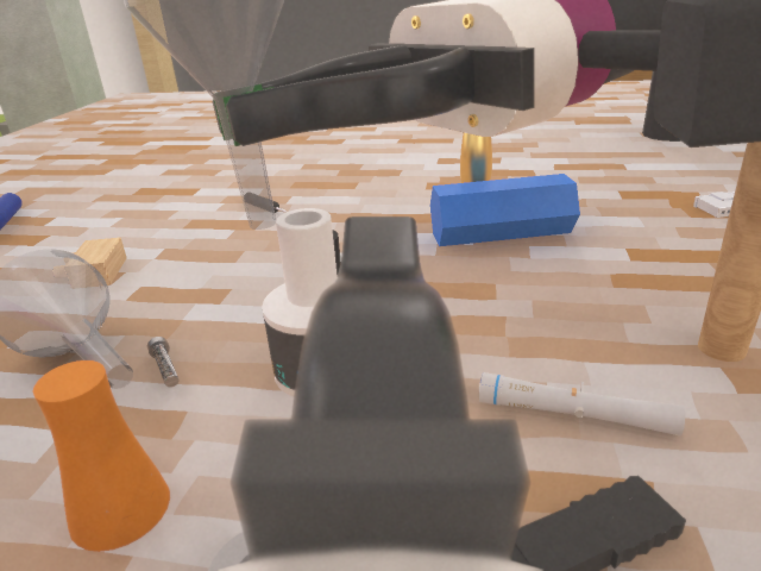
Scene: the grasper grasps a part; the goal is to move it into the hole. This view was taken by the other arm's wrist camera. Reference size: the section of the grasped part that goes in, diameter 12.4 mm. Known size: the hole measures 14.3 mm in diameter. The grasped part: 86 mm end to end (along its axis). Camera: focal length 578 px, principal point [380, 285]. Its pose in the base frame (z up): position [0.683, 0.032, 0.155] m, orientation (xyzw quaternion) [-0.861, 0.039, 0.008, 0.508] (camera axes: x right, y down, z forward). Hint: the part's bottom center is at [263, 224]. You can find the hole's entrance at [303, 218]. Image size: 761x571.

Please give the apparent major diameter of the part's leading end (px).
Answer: 27 px
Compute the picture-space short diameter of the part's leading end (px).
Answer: 9 px
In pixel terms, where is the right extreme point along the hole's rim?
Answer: [321, 215]
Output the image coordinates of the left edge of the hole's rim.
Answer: [284, 220]
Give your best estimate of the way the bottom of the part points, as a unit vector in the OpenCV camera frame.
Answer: [0.12, 0.88, 0.46]
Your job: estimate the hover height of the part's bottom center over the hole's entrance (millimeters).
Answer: 1.3 mm
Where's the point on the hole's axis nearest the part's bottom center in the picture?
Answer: [302, 214]
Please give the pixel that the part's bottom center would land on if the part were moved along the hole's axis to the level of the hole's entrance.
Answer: [263, 227]
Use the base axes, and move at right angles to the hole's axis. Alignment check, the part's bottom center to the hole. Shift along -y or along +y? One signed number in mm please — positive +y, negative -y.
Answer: 6.7
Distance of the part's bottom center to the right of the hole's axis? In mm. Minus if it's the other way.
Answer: -15.1
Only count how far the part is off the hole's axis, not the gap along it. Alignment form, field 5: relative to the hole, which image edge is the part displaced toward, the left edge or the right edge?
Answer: Left edge
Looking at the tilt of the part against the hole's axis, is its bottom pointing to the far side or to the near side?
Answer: Near side
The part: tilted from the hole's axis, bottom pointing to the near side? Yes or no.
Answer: Yes
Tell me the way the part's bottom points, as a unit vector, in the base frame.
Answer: [0.07, -0.02, -1.00]
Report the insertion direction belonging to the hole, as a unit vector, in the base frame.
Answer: [0.00, 0.00, -1.00]
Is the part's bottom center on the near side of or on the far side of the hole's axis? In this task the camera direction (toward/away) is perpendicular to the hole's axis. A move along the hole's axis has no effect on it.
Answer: Near side
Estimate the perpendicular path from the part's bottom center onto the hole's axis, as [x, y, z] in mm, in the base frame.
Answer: [14.3, 6.7, 0.0]
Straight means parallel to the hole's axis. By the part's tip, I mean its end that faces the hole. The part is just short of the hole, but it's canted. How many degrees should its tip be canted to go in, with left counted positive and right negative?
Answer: +4°
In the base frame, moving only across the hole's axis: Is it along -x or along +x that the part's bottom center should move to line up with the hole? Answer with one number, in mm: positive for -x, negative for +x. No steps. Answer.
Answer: -14.3
